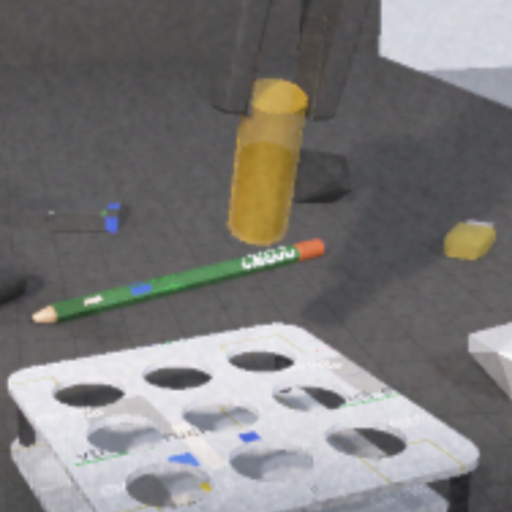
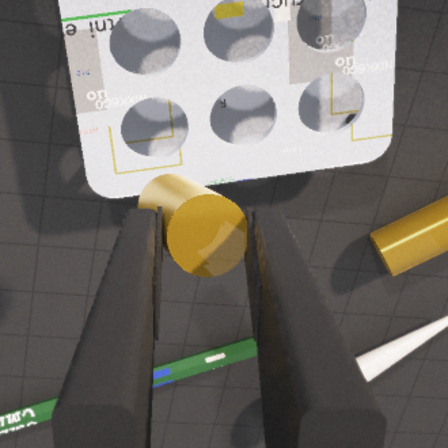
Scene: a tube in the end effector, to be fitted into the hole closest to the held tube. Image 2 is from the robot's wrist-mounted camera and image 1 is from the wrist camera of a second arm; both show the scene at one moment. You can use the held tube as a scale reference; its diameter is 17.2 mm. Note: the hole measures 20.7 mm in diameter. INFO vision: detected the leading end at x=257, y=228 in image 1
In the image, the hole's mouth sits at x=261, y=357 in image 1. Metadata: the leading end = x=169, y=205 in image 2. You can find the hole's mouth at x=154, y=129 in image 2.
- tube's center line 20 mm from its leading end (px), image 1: x=264, y=174
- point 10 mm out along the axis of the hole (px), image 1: x=261, y=326
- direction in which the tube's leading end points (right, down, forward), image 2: [-0.14, -0.09, 0.99]
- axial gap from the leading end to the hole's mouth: 0.0390 m
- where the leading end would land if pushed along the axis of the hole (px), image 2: x=154, y=142
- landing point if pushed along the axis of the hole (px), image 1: x=256, y=352

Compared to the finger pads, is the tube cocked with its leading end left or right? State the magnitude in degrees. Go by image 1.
11° right

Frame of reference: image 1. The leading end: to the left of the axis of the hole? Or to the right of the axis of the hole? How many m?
0.0015 m left

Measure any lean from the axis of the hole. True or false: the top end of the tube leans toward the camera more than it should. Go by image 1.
True

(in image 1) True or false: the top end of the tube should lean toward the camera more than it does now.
False

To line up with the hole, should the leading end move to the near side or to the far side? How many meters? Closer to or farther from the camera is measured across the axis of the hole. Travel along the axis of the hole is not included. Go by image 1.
0.0042 m to the near side

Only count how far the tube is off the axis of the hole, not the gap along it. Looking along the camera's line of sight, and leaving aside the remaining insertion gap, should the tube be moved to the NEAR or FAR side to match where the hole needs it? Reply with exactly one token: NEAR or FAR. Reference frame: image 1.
NEAR

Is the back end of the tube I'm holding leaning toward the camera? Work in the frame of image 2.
Yes.

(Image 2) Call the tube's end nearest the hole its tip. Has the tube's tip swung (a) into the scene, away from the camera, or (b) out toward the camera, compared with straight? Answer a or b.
a
